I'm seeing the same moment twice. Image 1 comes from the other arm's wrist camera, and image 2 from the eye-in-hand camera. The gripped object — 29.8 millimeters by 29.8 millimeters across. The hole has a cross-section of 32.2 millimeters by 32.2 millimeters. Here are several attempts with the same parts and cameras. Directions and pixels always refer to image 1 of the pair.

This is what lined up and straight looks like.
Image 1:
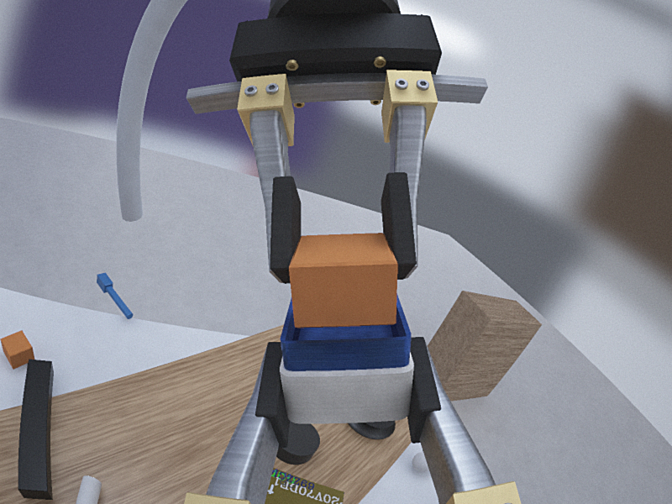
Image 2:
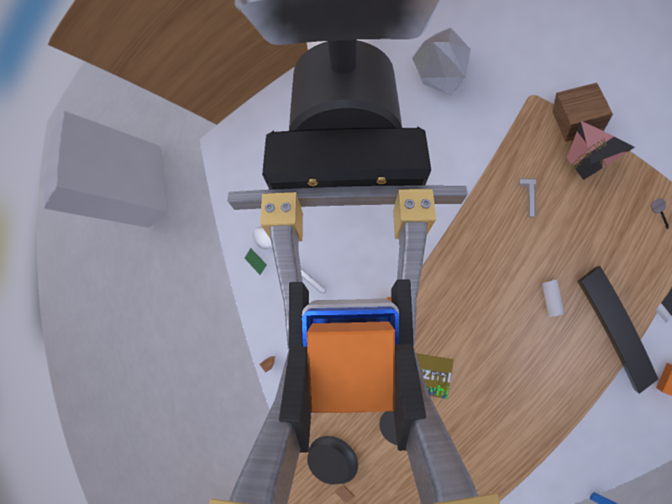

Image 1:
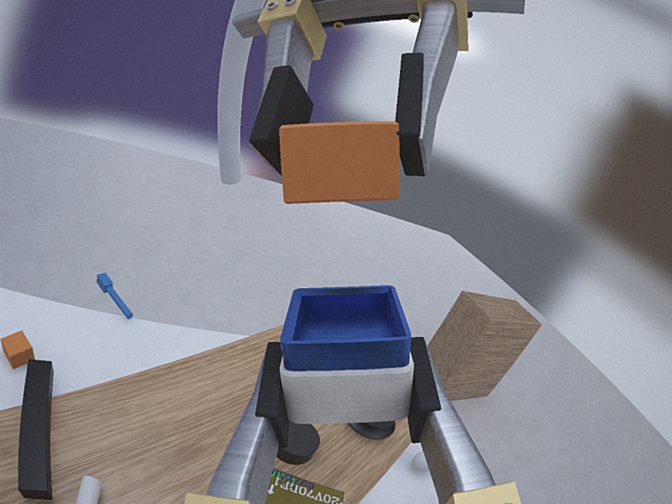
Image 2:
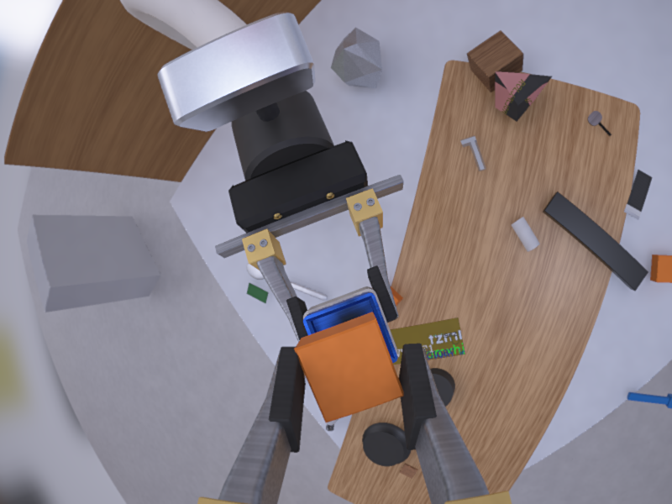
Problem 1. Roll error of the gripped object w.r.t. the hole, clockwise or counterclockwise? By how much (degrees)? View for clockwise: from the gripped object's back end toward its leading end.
0°

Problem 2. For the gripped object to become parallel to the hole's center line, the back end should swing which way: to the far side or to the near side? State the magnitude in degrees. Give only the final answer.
0°

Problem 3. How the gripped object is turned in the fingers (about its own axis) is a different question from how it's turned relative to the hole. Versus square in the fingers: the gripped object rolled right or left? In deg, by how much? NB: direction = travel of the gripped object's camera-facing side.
right, 19°
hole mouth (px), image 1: (344,310)
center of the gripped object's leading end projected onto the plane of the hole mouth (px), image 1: (345,311)
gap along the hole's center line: 39 mm

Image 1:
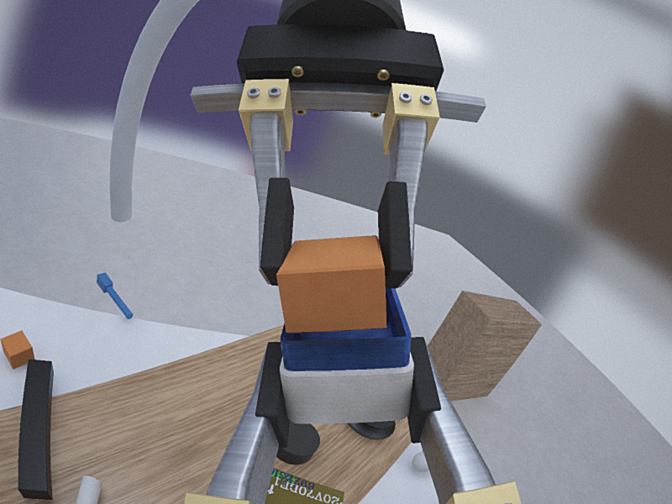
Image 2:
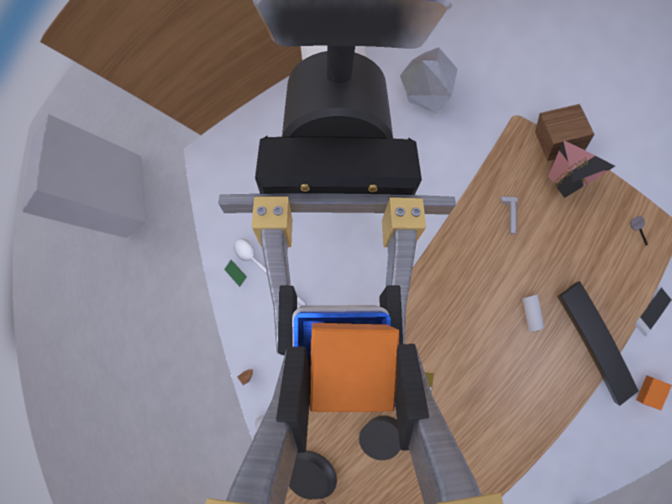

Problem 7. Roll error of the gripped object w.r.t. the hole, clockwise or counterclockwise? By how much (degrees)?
clockwise, 2°

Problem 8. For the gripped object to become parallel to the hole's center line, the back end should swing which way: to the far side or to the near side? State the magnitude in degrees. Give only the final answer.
0°

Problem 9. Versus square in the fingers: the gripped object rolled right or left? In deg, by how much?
left, 4°
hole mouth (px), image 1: (344,310)
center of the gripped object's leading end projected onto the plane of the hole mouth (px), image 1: (338,311)
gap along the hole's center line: 1 mm

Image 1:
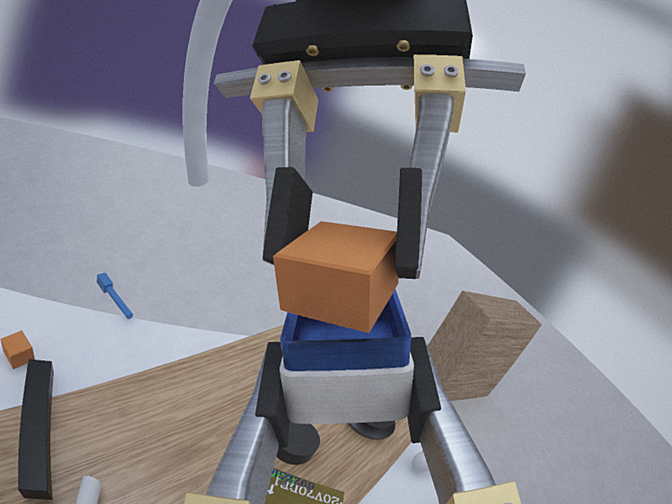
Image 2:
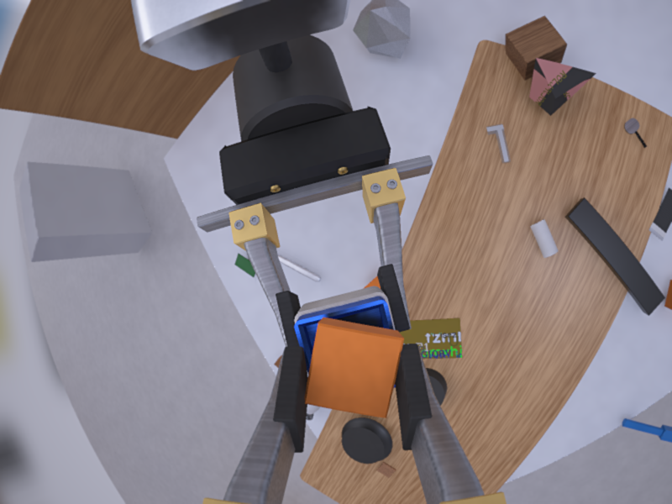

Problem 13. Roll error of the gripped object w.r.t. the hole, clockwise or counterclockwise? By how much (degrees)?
clockwise, 25°

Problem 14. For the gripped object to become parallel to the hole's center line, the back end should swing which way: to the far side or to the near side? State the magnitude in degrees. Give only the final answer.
far side, 7°

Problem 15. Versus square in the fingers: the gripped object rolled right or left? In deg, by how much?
left, 12°
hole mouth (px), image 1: (344,310)
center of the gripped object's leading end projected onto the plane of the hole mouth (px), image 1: (342,309)
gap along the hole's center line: 4 mm

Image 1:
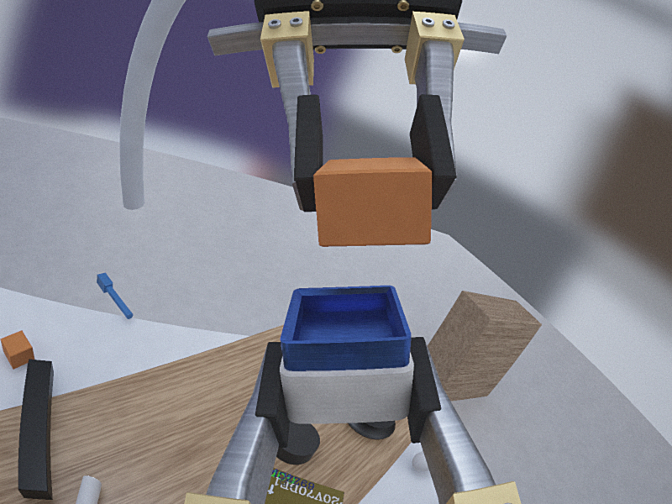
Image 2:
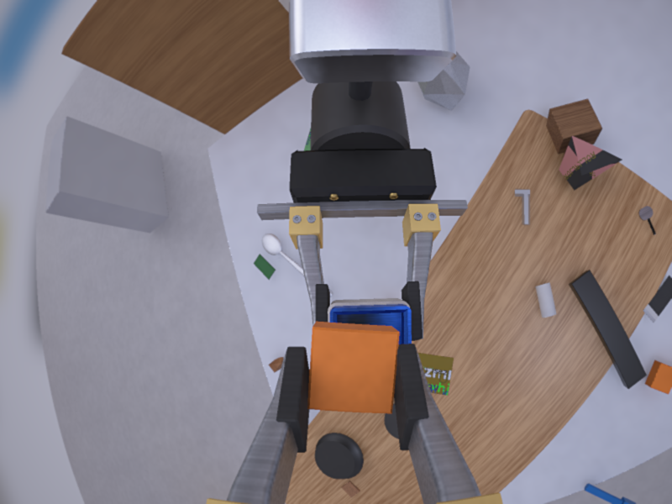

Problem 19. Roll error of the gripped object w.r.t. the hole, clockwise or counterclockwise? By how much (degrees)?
clockwise, 5°

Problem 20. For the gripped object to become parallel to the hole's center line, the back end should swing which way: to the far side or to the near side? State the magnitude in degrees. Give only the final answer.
far side, 2°

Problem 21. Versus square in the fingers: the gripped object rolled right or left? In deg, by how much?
left, 5°
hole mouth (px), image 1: (344,310)
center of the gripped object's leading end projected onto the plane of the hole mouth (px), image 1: (374,310)
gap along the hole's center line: 28 mm
